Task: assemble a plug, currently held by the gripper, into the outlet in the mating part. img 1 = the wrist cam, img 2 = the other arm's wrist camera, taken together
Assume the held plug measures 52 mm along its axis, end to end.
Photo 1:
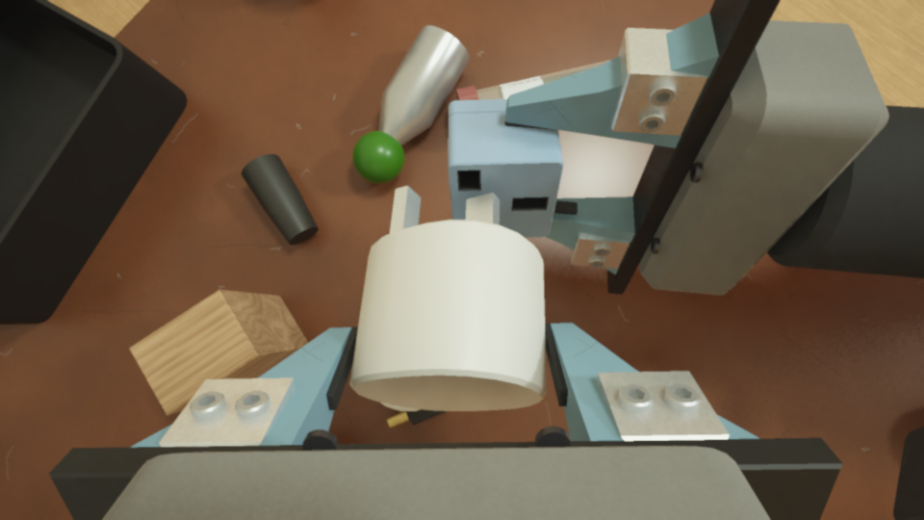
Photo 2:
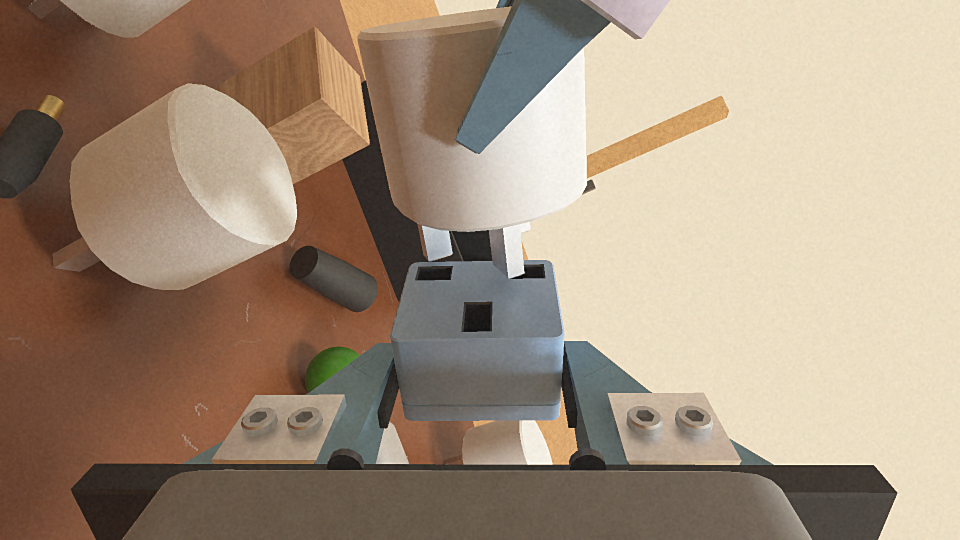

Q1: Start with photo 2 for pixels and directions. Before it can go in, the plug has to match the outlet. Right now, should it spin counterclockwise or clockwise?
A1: clockwise

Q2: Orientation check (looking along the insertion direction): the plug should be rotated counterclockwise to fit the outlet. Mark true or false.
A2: False

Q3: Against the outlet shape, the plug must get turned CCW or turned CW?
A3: CW

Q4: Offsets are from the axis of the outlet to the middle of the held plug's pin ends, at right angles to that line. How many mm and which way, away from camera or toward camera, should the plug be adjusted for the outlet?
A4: 12.4 mm toward the camera.

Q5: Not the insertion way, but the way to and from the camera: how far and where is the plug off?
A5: 12.4 mm too far from the camera

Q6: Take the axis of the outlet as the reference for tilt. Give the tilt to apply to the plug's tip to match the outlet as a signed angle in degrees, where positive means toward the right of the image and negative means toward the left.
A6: -4°

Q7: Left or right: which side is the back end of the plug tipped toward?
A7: Left

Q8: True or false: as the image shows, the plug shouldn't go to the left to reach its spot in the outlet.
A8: False

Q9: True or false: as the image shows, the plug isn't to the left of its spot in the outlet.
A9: True

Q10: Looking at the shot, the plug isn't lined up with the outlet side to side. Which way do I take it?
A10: Left

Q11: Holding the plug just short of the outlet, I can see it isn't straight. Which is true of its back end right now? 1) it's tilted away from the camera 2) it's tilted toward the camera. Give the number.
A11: 1

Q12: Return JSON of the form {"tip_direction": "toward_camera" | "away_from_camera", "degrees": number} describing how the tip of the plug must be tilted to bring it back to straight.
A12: {"tip_direction": "away_from_camera", "degrees": 4}
